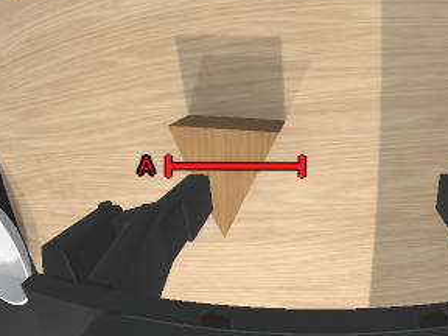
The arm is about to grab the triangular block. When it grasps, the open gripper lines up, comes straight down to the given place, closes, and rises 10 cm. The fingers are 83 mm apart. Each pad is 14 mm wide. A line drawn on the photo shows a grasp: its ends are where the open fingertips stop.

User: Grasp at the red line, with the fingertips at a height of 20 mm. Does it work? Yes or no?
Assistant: Yes
